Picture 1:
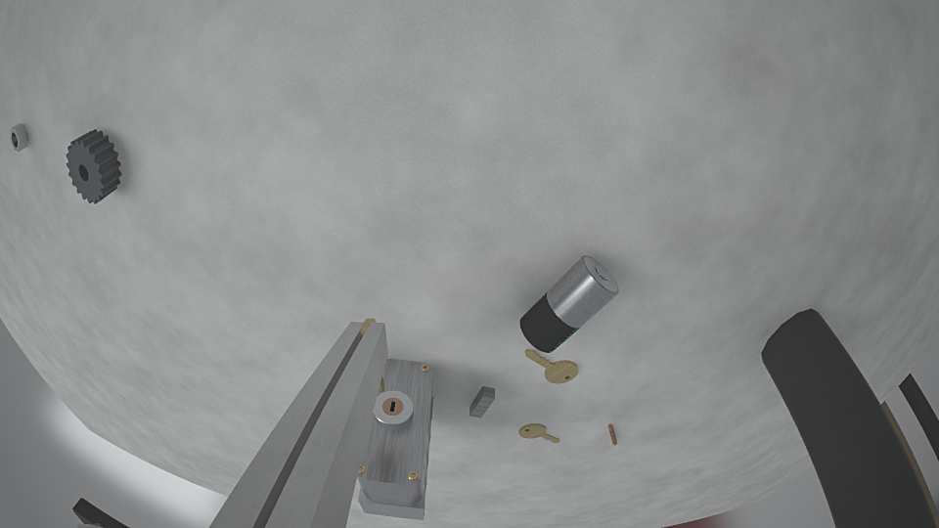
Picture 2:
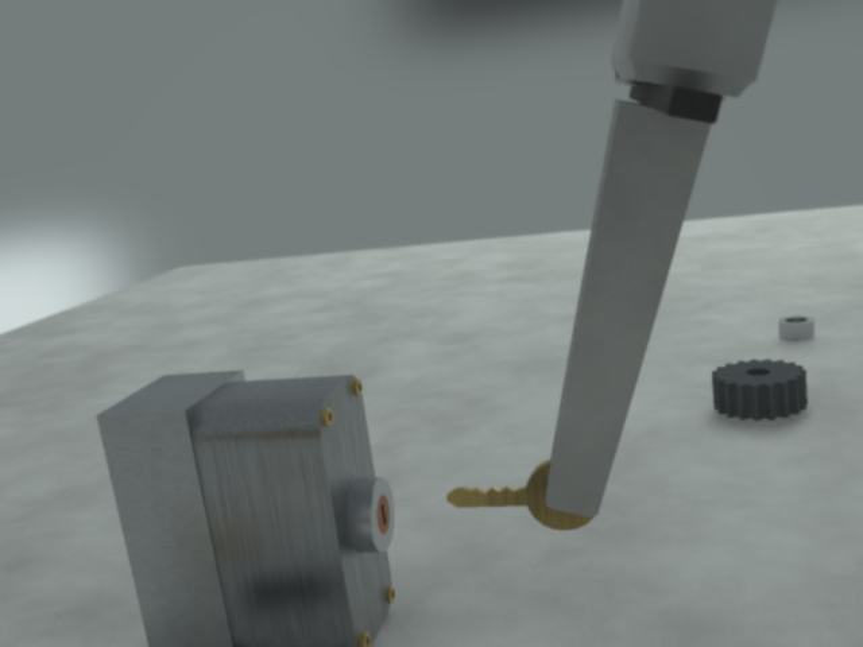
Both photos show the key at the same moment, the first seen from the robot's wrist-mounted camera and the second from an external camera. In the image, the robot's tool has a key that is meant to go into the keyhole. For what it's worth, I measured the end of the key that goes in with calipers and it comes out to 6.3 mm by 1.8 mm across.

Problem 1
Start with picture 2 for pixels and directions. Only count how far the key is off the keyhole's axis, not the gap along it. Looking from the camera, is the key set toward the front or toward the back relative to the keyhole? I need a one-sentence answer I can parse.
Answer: It is set toward the back.
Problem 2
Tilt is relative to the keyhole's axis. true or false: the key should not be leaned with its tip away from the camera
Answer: false
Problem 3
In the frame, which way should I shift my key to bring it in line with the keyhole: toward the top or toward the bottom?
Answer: bottom
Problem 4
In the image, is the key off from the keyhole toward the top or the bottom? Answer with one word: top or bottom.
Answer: top
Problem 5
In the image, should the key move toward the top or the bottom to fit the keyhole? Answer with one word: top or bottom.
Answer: bottom
